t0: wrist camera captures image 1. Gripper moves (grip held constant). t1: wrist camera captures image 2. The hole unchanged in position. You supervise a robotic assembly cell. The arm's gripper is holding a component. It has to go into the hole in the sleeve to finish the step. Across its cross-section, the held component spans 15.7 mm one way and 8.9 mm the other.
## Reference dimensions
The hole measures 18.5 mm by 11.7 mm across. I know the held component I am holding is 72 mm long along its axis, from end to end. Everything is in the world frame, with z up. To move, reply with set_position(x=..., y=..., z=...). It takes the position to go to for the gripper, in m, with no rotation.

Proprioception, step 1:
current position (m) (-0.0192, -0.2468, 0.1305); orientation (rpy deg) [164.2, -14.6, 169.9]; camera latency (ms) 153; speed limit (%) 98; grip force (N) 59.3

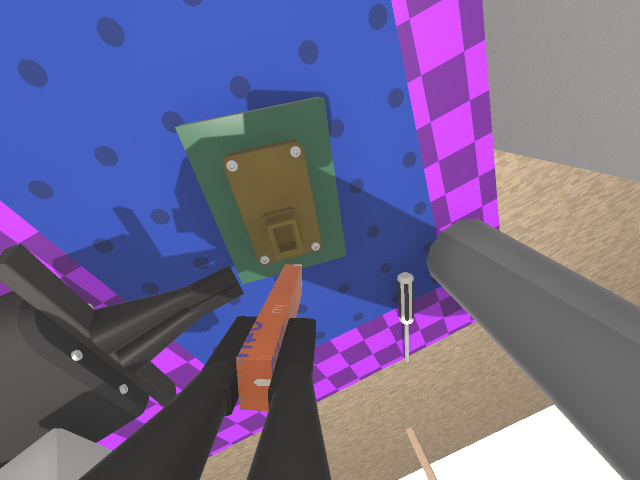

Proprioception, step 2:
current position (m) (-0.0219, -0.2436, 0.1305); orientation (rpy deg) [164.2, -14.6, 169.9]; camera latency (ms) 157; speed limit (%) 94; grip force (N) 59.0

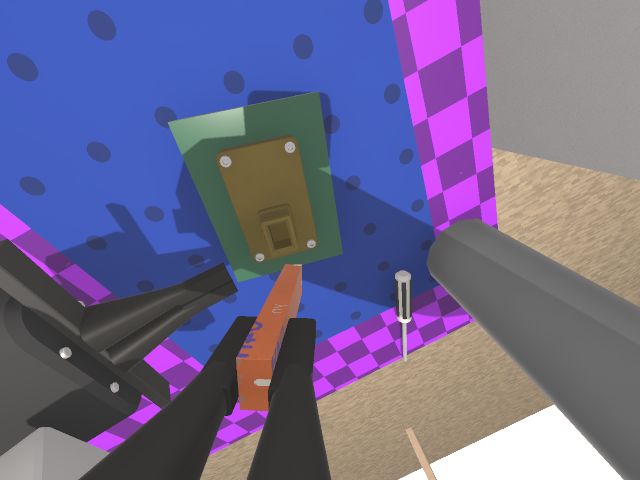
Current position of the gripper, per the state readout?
(-0.0219, -0.2436, 0.1305)
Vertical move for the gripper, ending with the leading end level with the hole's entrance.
set_position(x=-0.0219, y=-0.2436, z=0.0911)
